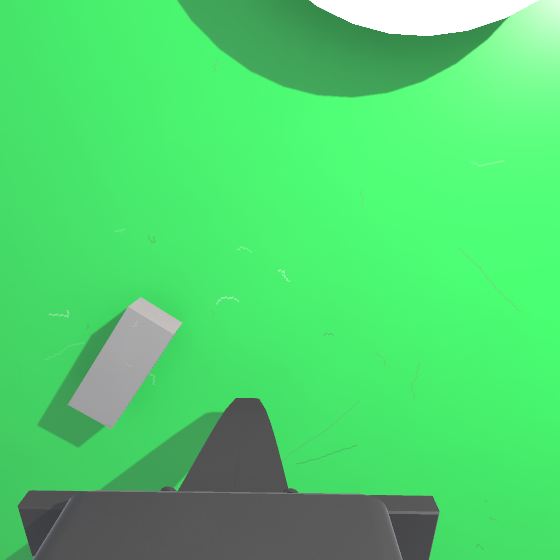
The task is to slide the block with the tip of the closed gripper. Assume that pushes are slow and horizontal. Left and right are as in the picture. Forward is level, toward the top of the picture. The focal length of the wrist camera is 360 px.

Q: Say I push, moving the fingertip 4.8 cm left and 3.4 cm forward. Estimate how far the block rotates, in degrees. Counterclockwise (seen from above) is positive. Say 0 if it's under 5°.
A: 37
